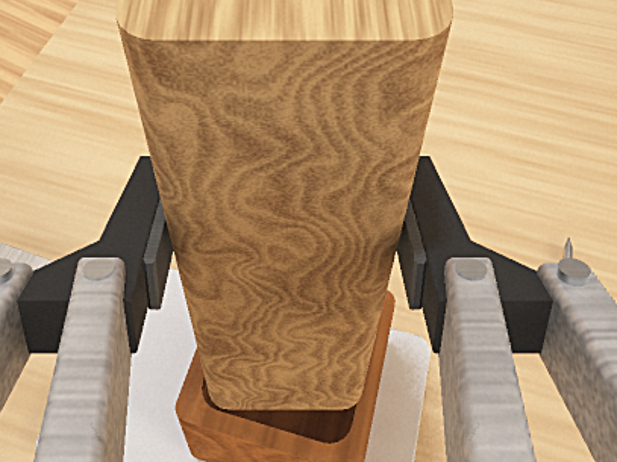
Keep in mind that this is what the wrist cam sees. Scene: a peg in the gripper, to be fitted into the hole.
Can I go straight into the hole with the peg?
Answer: No. Roll the peg 16.1 deg clockwise, as seen from its tail end. Move the peg 1.6 mm to the right and 1.5 mm toward the viewer. Then slide it straight in.
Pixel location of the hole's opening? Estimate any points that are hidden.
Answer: (290, 350)
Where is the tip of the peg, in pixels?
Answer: (285, 333)
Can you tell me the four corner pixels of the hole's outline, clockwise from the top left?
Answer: (243, 267), (377, 303), (346, 449), (194, 403)
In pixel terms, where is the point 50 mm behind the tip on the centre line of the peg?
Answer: (285, 242)
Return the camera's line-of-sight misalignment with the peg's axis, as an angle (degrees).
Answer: 22.4 deg
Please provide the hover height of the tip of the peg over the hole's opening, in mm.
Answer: 8.9 mm
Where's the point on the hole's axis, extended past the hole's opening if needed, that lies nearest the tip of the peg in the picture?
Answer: (290, 338)
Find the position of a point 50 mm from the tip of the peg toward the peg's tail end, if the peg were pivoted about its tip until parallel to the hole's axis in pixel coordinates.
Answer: (285, 241)
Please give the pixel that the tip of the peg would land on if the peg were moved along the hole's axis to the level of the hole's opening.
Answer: (285, 345)
